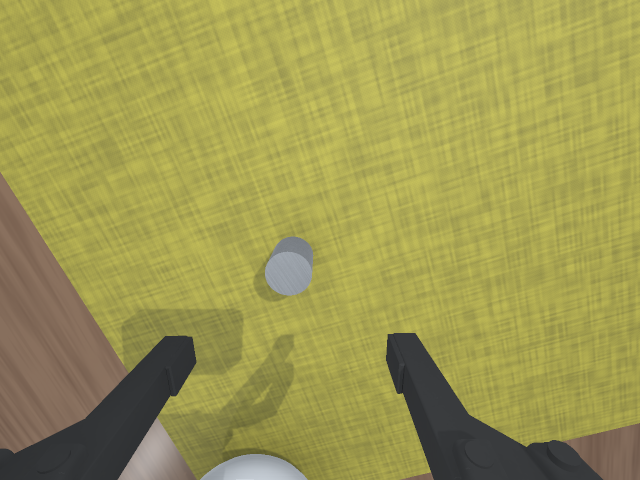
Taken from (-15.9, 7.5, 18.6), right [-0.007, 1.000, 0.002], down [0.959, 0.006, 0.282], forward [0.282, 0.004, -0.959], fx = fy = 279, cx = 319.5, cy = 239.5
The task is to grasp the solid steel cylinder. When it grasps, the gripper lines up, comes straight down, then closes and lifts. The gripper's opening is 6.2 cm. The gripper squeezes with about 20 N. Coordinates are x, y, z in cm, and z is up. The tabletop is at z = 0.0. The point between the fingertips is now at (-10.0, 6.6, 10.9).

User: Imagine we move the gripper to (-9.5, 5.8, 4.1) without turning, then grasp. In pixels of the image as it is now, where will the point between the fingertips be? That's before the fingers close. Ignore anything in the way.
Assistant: (288, 276)

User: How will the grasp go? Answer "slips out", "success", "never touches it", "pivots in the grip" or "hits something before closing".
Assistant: never touches it
